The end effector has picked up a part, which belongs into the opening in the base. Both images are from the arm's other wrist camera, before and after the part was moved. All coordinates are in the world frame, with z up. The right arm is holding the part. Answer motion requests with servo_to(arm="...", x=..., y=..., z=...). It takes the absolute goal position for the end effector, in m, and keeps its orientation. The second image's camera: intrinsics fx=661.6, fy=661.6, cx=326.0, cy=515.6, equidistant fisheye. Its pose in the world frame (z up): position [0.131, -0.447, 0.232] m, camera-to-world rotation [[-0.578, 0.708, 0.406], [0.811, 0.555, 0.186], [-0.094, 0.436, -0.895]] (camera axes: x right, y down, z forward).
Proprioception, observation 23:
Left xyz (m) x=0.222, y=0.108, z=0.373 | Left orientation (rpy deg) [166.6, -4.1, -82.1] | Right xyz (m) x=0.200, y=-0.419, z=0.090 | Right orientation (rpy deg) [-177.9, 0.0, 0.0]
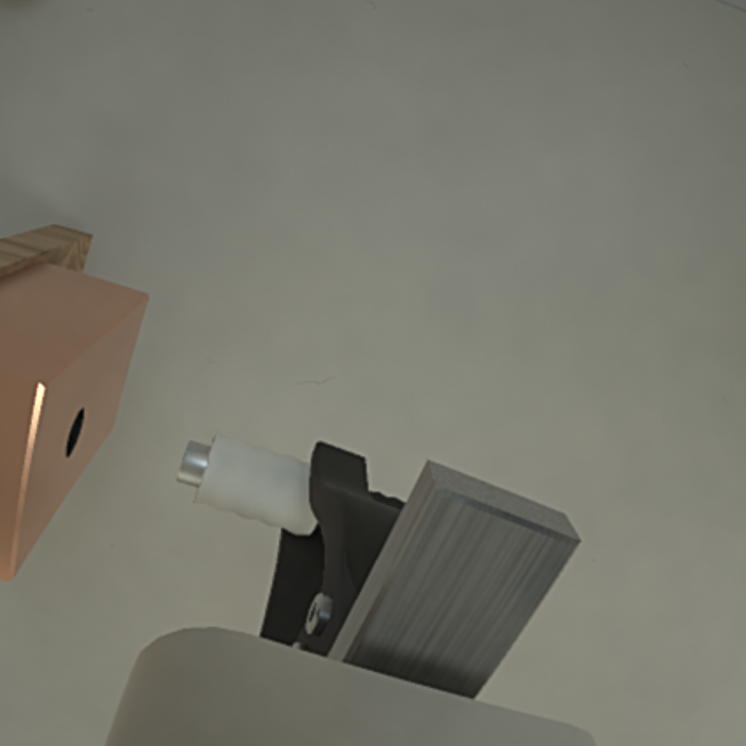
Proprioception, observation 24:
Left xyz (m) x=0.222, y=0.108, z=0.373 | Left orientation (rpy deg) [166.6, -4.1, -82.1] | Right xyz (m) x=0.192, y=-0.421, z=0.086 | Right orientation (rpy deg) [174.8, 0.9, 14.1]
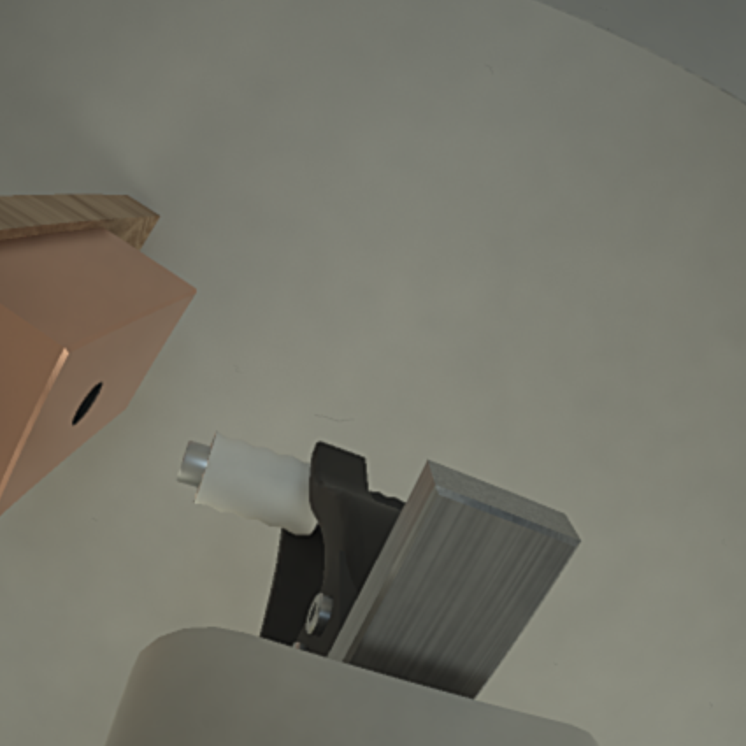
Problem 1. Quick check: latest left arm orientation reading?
[166.6, -4.1, -82.1]
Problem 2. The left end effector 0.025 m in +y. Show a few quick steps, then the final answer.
Now at x=0.222, y=0.108, z=0.373
Move by x=0.000, y=0.025, z=0.000
x: 0.222 + 0.000 = 0.222
y: 0.108 + 0.025 = 0.133
z: 0.373 + 0.000 = 0.373
=> servo_to(arm="left", x=0.222, y=0.133, z=0.373)
